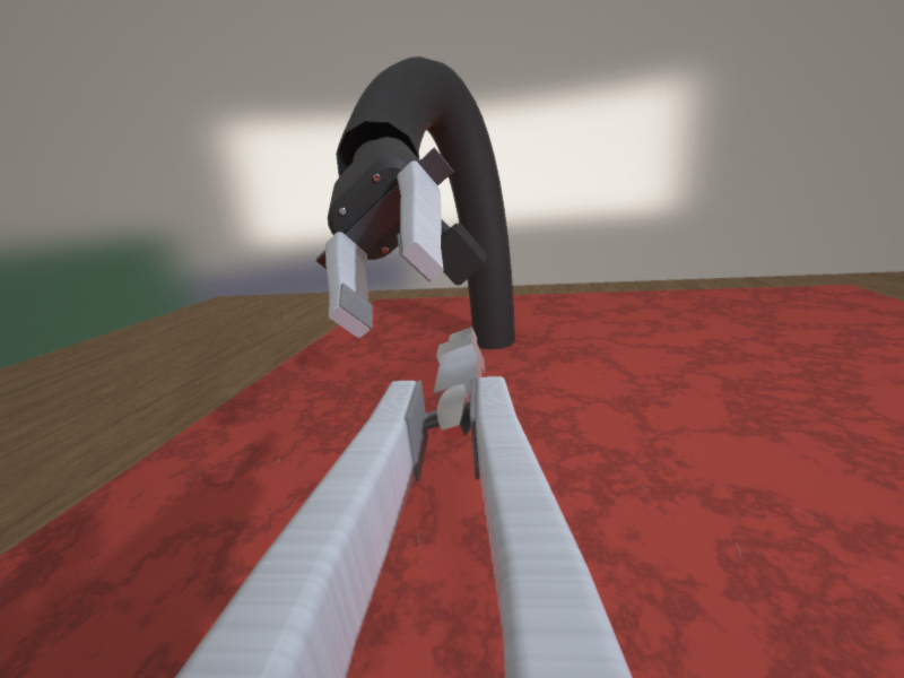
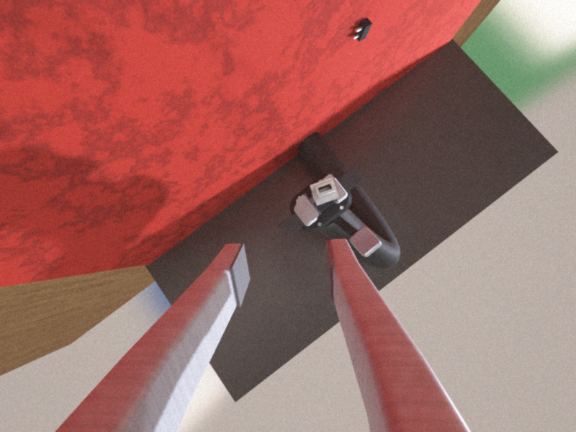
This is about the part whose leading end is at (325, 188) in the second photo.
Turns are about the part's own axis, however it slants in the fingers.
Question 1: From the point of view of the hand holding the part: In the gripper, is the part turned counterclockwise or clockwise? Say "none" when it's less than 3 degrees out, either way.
counterclockwise
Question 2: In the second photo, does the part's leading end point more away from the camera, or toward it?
toward
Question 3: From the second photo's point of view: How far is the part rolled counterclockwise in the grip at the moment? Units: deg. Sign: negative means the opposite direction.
-18
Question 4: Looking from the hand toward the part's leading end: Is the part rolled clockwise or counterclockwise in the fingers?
counterclockwise
